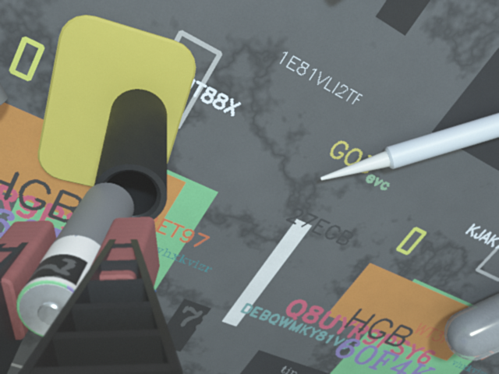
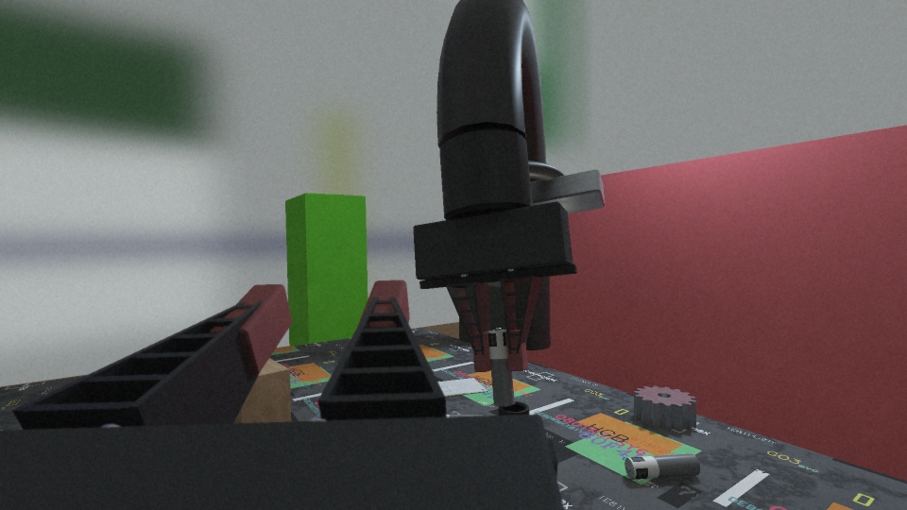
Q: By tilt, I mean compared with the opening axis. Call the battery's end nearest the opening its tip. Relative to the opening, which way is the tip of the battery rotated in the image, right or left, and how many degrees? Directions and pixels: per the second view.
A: Right, 4.4 degrees
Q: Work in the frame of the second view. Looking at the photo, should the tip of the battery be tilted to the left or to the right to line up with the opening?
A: To the left.
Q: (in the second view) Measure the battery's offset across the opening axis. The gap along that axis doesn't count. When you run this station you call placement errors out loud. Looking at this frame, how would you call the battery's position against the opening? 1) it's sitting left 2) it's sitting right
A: 1
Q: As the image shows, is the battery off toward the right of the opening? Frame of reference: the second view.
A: No
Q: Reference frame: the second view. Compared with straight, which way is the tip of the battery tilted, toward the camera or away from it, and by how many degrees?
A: Toward the camera, 9.5°
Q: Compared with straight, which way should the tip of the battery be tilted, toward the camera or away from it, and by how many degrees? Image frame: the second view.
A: Away from the camera, 9.5°
